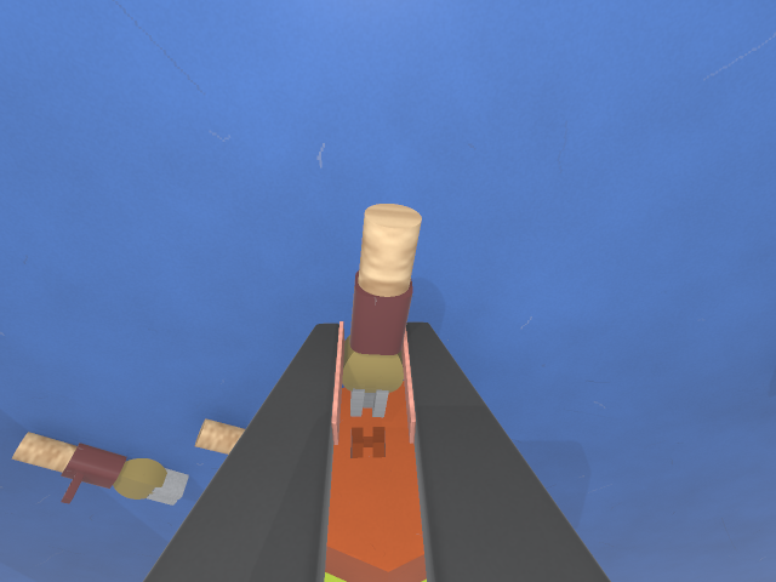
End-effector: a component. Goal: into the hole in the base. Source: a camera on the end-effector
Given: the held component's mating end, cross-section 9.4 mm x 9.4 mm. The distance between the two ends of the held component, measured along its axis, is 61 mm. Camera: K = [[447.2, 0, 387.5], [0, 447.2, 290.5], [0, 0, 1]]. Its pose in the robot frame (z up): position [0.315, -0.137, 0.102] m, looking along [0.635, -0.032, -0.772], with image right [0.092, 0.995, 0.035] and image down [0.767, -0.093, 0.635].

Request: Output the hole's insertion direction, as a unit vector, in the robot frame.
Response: [0.99, -0.11, 0.00]

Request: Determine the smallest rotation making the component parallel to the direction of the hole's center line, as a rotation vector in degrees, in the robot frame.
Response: [0, 0, 6]

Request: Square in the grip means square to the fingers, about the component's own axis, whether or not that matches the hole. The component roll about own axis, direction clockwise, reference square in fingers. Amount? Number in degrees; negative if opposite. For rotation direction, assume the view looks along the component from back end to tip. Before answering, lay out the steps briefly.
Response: Across its tip, its midline runs from (351, 402) to (382, 404)
Square in the fingers, that would run from (351, 402) to (382, 404)
So it's rolled about 0°
=> 0

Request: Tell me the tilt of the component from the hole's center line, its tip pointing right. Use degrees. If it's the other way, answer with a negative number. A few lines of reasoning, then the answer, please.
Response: Tip at (367, 403)
50 mm back along its center line: (386, 261)
If it were straight, that would be at (363, 259)
The difference has a component of 23.7 px right
At about 4.68 px/mm, that's 23.7 / 4.68 = 5.1 mm
Its back end leans asin(5.1 / 50) = 6° that way, so its tip points left
=> -6

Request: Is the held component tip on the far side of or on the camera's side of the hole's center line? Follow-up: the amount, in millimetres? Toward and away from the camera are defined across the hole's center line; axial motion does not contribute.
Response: 6.6 mm to the far side

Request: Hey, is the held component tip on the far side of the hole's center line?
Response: Yes

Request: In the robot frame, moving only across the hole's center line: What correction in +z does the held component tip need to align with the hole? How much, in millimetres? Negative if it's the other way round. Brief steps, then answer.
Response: Move right ≈ 0.0 mm, along [0.11, 0.99, -0.02]
Move away from the camera ≈ -6.6 mm, along [0.00, -0.02, -1.00]
z: 0.0 × -0.02 + -6.6 × -1.0 = 6.6 mm
=> 6.6

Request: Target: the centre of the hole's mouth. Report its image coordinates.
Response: (368, 441)

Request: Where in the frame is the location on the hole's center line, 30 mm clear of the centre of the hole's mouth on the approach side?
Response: (366, 373)

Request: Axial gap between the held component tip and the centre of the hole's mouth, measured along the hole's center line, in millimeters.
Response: 9.1 mm

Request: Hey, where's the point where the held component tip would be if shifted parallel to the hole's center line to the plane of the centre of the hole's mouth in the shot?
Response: (367, 422)
